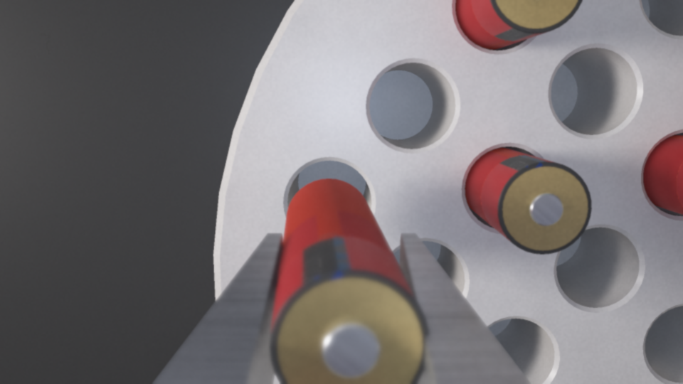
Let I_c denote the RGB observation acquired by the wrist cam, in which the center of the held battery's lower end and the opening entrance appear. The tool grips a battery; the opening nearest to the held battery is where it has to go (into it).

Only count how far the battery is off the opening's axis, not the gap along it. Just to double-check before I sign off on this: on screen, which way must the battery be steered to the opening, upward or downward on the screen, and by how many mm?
Upward, 1 mm

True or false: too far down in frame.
True

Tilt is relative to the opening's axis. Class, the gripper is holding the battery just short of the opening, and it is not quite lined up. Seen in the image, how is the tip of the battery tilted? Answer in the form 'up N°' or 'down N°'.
up 2°

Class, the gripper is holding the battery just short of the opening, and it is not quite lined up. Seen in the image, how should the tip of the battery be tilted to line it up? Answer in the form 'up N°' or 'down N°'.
down 2°

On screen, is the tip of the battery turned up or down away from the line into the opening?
up

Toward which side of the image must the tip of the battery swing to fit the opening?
Right
